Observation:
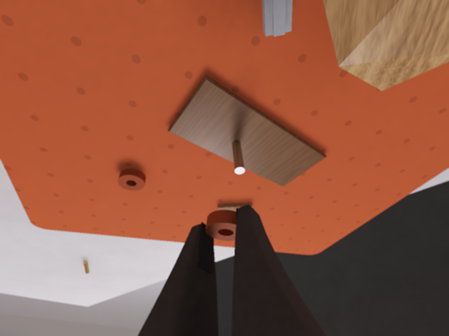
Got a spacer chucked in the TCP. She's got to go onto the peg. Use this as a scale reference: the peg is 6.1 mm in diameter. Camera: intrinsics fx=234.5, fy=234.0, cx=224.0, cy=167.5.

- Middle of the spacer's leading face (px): (226, 219)
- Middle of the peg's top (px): (239, 170)
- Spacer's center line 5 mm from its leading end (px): (226, 228)
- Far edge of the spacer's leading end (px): (228, 228)
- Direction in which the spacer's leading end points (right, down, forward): [0.08, -0.76, 0.65]
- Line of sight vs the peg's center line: 49 deg
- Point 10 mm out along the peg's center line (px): (241, 183)
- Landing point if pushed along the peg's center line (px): (223, 167)

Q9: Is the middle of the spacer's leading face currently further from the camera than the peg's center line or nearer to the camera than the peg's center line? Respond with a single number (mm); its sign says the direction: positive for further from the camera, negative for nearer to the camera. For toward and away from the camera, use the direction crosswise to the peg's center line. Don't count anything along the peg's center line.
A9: -4.9

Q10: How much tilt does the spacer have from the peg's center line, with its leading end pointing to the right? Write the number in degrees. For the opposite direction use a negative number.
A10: 8

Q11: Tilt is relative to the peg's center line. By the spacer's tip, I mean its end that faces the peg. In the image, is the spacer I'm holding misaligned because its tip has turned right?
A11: Yes

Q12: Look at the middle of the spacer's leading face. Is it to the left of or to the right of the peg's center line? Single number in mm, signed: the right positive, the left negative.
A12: -9.9

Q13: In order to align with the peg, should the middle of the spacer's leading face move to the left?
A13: No
